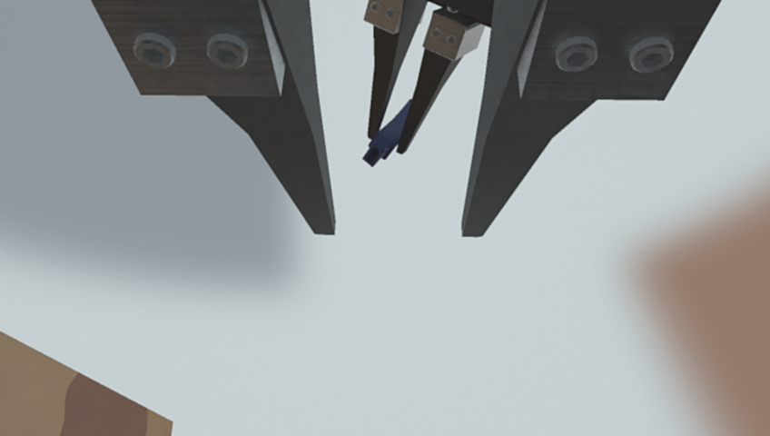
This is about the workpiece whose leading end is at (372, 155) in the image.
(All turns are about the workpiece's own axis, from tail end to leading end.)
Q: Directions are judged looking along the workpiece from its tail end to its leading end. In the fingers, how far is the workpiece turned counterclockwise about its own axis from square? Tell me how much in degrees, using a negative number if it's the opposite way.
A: 19

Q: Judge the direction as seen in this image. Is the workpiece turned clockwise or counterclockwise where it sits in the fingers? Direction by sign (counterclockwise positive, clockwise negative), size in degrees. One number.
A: -19

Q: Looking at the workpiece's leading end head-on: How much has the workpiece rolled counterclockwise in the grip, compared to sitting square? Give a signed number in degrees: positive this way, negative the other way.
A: -19
